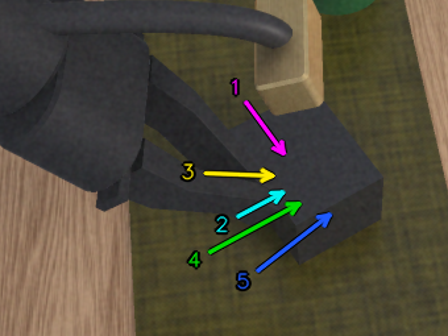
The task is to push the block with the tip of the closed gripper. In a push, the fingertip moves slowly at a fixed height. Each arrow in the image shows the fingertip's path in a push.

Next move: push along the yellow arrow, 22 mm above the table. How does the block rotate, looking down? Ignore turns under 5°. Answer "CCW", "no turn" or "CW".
CW
